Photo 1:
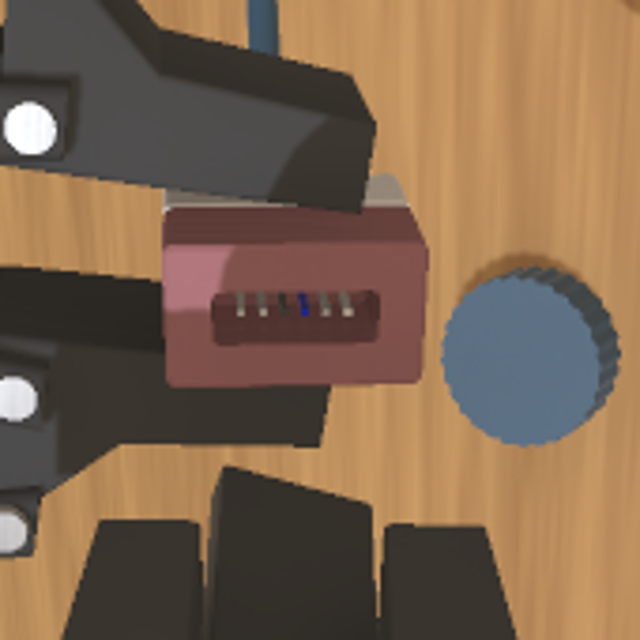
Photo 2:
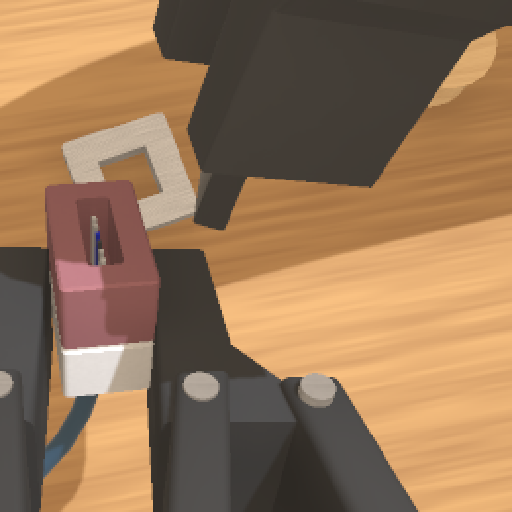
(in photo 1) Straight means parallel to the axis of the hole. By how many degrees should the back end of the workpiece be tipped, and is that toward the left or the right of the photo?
6°, toward the right.
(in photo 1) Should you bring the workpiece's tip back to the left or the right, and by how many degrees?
The left, 6°
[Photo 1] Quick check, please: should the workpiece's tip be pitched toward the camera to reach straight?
No
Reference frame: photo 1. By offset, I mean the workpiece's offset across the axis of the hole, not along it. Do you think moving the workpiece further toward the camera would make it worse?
No
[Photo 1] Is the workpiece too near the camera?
No
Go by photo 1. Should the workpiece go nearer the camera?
Yes
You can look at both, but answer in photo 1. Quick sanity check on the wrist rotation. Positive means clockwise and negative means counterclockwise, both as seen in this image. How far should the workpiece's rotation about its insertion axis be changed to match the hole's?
-18°
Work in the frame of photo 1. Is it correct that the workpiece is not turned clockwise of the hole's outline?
No
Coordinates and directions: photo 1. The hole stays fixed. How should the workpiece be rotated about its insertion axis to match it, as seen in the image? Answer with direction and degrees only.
counterclockwise 18 degrees
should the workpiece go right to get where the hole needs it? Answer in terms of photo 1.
yes
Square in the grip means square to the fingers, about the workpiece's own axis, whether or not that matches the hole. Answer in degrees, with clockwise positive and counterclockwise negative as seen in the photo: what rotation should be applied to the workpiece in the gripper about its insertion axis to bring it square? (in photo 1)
-18°
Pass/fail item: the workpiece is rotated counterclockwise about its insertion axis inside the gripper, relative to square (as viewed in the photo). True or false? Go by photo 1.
False
